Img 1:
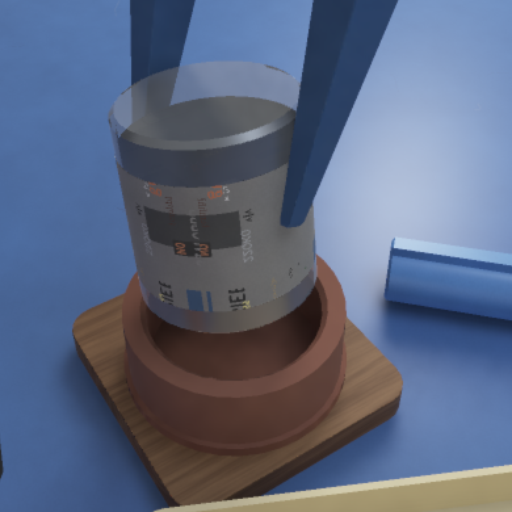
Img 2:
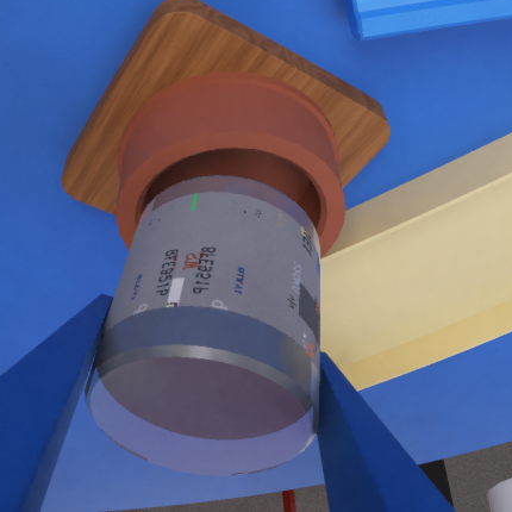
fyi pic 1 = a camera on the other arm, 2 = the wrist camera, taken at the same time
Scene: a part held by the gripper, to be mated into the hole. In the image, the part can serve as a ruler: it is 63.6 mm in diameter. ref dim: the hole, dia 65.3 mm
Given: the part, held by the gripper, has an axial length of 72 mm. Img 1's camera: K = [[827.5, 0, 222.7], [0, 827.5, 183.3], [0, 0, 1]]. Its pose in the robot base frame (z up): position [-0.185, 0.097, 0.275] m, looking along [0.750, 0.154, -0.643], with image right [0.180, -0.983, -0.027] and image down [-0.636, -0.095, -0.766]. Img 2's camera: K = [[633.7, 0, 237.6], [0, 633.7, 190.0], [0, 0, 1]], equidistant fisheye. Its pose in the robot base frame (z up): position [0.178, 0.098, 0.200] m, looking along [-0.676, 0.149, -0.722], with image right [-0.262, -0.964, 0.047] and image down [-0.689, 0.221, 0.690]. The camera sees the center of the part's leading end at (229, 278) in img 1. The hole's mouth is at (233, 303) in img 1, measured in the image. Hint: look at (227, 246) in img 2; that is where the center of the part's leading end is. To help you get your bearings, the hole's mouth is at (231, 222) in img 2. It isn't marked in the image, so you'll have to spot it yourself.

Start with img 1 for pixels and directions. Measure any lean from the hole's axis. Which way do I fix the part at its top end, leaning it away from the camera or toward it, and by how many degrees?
Toward the camera, 9.8°
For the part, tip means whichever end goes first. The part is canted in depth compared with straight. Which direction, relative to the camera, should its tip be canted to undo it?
Away from the camera
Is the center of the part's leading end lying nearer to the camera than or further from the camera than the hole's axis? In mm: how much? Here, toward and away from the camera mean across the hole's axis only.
Further, 1.1 mm
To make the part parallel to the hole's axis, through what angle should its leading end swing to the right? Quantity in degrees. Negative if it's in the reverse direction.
-4.3
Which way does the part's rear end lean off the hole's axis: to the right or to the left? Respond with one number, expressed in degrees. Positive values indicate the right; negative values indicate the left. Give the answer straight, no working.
-4.3
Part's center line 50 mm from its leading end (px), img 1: (213, 157)
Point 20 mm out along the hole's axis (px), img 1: (232, 265)
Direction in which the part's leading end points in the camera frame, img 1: [0.10, 0.86, 0.50]
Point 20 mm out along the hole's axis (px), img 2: (233, 264)
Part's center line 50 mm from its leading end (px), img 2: (209, 361)
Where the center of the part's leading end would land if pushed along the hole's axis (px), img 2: (226, 221)
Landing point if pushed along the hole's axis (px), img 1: (229, 301)
